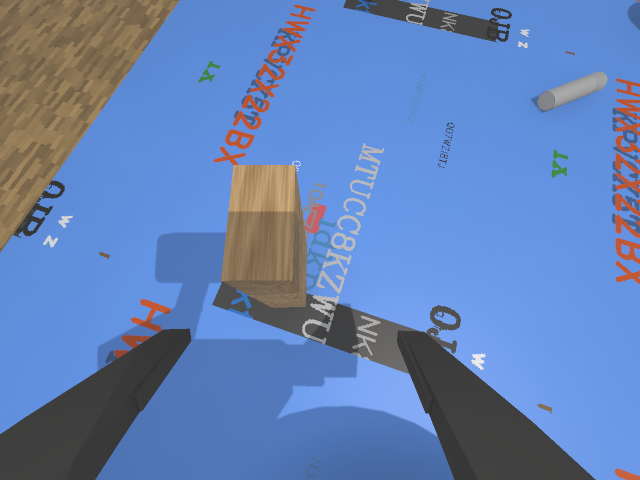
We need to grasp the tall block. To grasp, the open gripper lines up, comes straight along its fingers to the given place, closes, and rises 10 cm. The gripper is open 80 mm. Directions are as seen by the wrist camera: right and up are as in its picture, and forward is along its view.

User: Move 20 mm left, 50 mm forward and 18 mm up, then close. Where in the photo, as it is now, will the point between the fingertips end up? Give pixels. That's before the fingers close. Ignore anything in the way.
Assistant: (266, 272)

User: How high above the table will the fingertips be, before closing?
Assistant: 24 mm

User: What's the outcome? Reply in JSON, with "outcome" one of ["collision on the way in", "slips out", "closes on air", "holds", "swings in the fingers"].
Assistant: {"outcome": "holds"}

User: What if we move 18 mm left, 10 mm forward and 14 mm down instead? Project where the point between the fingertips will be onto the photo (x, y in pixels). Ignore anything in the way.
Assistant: (253, 361)

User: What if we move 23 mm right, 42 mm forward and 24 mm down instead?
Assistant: (343, 353)

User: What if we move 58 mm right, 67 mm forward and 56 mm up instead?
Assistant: (396, 208)
